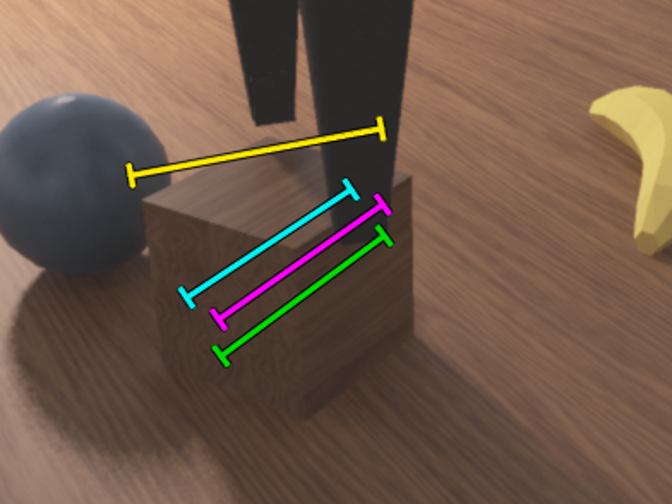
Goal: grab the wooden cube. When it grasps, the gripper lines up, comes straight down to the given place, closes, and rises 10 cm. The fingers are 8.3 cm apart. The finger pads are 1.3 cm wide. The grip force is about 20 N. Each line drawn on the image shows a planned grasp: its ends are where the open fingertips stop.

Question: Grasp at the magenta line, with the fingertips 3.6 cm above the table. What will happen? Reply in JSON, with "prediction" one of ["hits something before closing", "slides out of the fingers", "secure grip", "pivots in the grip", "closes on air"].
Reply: {"prediction": "secure grip"}
